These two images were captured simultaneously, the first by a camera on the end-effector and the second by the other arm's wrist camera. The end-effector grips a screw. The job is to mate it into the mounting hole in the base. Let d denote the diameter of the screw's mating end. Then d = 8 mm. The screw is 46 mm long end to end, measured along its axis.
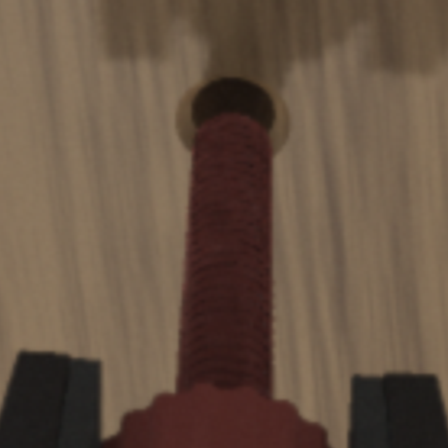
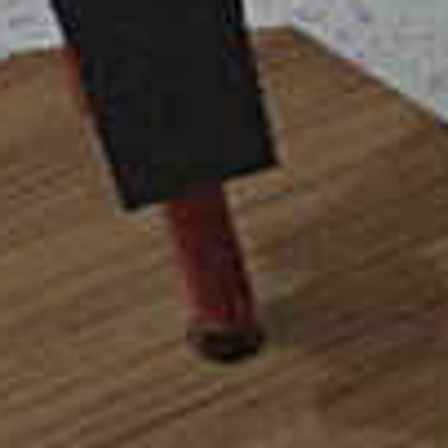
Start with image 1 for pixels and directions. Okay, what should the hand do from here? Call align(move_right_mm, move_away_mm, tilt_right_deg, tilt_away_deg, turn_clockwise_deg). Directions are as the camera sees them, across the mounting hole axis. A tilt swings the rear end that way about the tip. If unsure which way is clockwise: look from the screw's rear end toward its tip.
align(0.0, 0.0, 0, 0, 0)
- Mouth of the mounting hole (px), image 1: [232, 122]
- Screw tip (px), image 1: [232, 145]
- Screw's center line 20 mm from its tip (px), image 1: [227, 292]
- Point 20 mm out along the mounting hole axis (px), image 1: [228, 263]
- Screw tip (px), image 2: [225, 310]
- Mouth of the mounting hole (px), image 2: [231, 329]
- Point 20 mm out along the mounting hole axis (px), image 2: [199, 222]
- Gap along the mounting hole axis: 3.7 mm
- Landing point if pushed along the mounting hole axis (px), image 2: [231, 329]
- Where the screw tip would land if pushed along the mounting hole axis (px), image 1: [232, 122]
